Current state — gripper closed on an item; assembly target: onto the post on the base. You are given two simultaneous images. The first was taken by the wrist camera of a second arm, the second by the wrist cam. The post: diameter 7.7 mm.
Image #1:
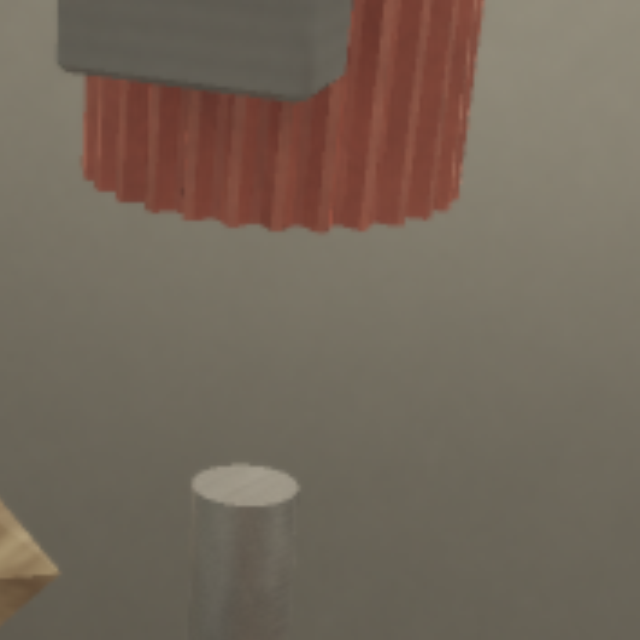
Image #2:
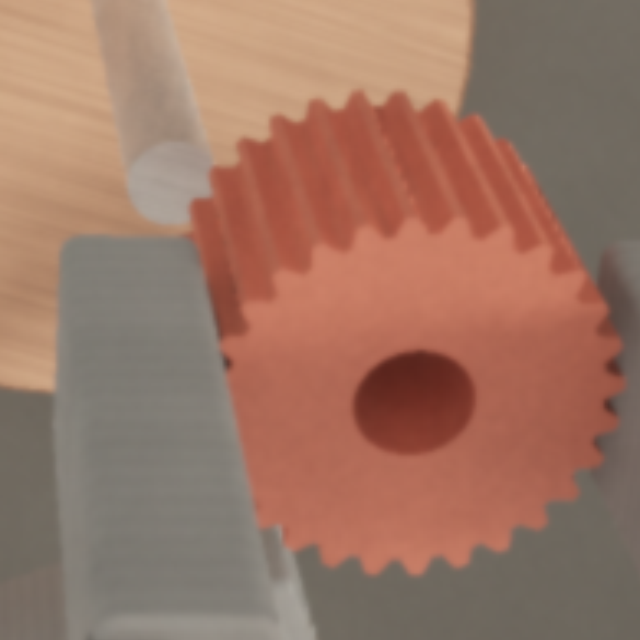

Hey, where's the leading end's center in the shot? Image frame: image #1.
(269, 178)

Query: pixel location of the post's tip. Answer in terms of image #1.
(245, 485)

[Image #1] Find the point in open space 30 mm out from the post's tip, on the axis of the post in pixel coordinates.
(265, 63)

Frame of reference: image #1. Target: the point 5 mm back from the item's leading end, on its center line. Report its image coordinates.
(275, 110)

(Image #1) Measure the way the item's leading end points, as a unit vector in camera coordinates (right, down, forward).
[-0.05, 0.90, 0.44]

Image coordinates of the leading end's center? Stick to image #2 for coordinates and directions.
(361, 258)

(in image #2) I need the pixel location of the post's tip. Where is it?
(172, 183)

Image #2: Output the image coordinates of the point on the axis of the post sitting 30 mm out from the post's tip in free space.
(217, 364)

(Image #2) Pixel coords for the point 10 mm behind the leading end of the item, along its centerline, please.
(387, 328)

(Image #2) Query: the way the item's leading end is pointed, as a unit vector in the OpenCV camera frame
[-0.02, -0.42, 0.91]

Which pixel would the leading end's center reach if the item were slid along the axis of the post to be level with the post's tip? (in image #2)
(316, 152)

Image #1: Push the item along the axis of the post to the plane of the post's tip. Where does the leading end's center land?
(256, 425)
